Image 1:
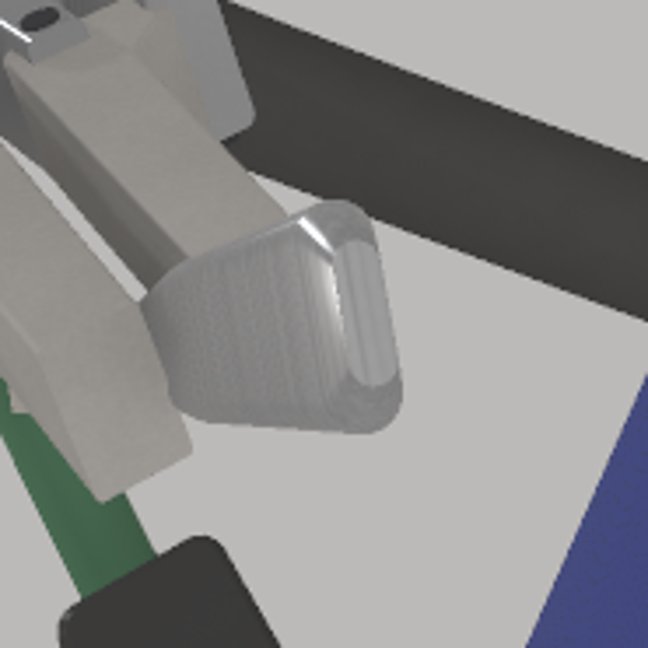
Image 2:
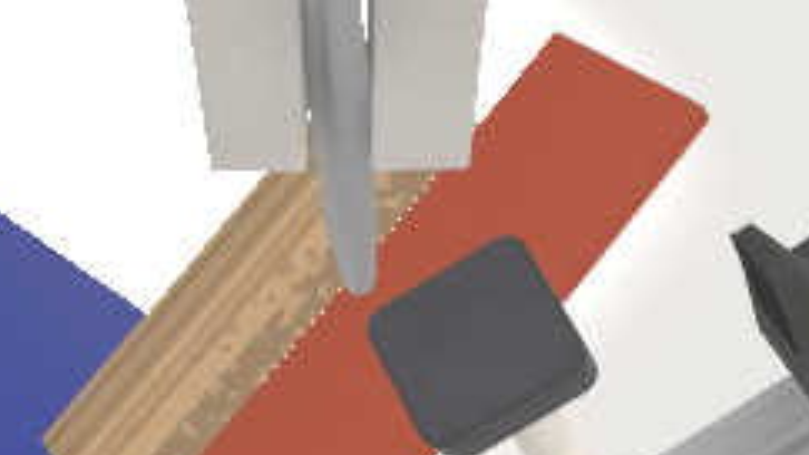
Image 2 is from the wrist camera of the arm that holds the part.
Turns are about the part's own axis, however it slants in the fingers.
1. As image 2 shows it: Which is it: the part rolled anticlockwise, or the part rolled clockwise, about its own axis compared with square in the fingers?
Anticlockwise
